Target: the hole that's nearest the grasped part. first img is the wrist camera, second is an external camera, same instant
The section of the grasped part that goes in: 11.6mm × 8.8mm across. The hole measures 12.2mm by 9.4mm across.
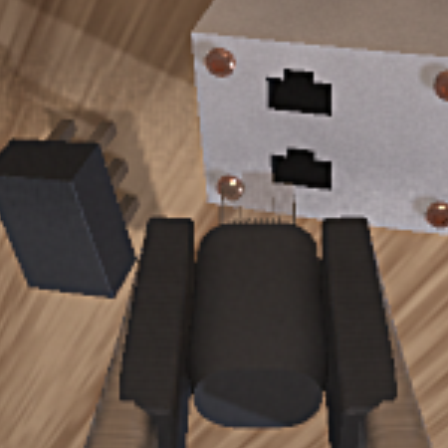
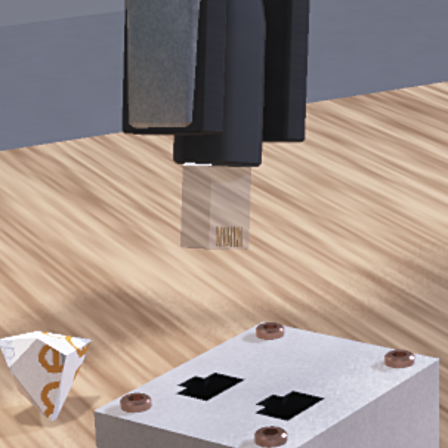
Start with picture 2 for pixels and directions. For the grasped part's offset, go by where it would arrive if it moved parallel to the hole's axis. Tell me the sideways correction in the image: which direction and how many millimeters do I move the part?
Left, 2.0 mm
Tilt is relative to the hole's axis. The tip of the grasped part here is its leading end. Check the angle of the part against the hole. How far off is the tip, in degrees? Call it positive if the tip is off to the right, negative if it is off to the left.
-5°
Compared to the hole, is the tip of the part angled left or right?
Left.
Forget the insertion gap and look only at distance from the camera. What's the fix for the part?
Move it away from the camera.
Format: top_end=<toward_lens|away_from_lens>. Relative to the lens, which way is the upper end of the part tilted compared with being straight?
top_end=away_from_lens
